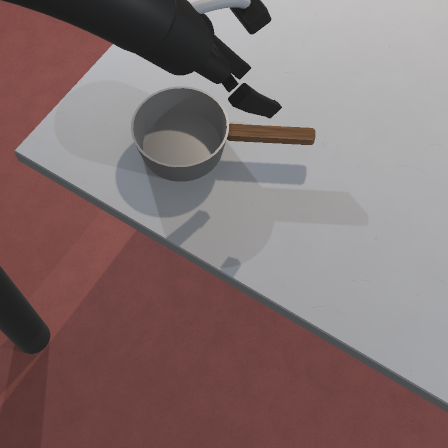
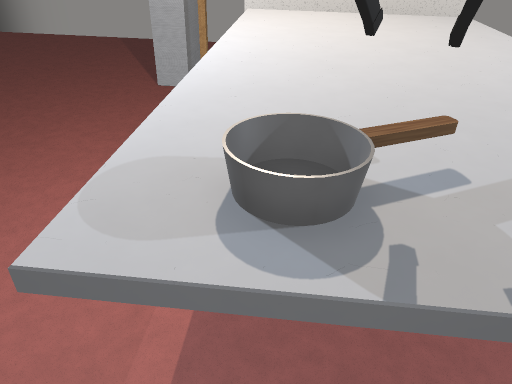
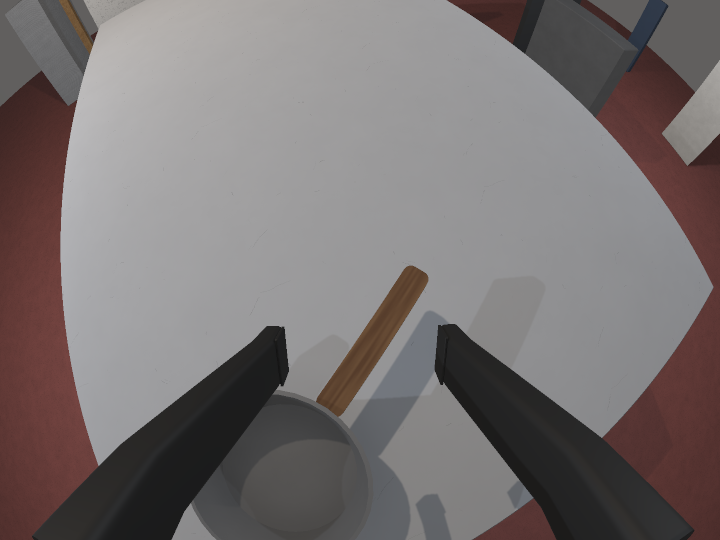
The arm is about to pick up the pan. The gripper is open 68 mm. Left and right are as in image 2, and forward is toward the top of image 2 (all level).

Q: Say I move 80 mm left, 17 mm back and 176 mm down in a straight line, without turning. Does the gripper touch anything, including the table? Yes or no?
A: Yes
